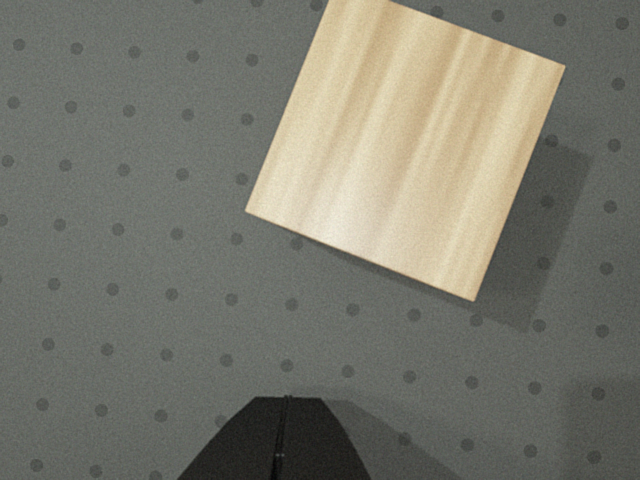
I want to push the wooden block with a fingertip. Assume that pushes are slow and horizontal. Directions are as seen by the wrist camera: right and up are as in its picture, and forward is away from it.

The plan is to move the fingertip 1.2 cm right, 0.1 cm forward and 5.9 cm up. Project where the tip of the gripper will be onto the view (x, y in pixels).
[342, 158]

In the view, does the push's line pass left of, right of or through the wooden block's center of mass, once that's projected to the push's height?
Left of it

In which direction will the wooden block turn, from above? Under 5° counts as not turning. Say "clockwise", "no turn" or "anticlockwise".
clockwise

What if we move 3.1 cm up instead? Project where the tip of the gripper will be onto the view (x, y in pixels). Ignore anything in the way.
[289, 278]
